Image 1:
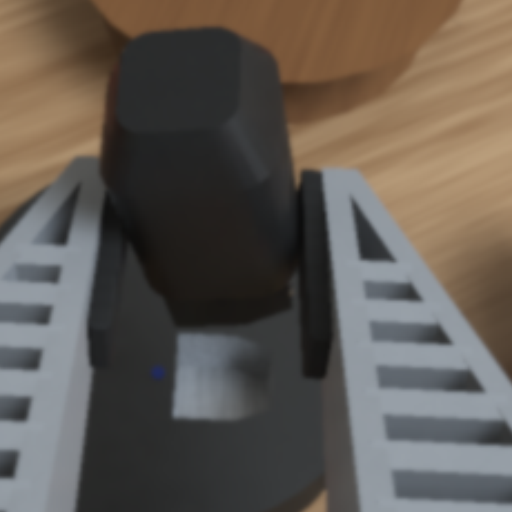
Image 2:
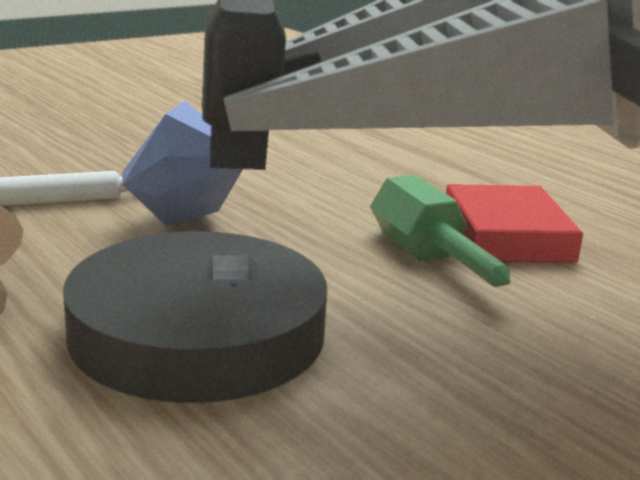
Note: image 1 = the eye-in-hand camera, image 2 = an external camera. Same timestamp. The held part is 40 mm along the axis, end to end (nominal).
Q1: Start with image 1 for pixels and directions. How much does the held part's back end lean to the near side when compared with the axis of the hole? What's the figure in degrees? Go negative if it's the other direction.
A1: +3

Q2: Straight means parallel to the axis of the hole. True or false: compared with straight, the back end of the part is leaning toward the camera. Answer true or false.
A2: true

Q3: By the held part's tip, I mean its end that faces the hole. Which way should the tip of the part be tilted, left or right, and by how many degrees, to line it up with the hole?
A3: Left, 10 degrees

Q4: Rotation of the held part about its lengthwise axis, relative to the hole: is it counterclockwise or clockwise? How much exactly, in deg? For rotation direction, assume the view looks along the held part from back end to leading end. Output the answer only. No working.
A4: 0°

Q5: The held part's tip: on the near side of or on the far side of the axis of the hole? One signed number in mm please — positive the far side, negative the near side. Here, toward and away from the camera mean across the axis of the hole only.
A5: -0.8

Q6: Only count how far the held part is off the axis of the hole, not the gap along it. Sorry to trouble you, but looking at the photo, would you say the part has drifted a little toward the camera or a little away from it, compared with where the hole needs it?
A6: toward

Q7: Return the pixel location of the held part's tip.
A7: [235, 277]

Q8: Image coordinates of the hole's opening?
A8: [225, 376]

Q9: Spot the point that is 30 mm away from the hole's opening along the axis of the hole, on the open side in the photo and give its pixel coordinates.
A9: [235, 278]

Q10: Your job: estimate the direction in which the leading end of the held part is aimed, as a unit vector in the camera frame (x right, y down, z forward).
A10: [0.16, 0.50, 0.85]

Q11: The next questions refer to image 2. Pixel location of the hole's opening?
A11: [231, 267]

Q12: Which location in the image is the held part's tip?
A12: [236, 155]

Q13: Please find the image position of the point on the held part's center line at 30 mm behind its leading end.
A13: [244, 44]

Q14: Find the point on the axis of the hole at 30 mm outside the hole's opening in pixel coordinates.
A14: [233, 161]

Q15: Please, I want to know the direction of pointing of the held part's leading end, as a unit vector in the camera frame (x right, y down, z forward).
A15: [-0.11, 0.82, 0.55]

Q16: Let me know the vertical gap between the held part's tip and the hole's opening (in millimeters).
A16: 31.7 mm

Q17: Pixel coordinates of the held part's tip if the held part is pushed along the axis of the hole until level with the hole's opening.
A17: [235, 267]

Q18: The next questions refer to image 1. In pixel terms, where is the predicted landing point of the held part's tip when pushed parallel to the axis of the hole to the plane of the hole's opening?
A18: [224, 381]

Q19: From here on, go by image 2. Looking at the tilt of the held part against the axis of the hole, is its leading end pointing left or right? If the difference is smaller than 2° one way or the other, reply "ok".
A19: Left

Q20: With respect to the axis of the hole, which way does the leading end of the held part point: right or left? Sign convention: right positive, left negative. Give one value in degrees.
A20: -3

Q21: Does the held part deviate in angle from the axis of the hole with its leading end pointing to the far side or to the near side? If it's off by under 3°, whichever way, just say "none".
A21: Far side

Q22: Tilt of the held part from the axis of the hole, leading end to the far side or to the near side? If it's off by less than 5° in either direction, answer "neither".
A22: Far side
